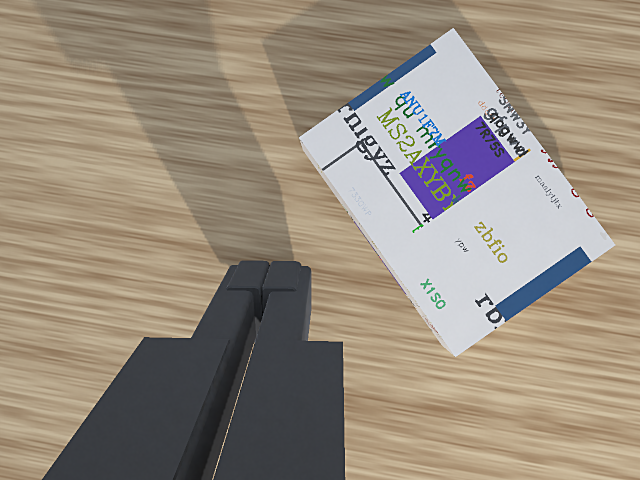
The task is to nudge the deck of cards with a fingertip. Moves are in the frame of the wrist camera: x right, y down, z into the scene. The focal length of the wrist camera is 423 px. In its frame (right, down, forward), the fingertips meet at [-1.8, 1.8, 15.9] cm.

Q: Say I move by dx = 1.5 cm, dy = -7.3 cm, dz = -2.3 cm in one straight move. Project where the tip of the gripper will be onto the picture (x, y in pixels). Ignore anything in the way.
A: [309, 67]

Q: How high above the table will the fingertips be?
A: 3.6 cm

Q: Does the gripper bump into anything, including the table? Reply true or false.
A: false
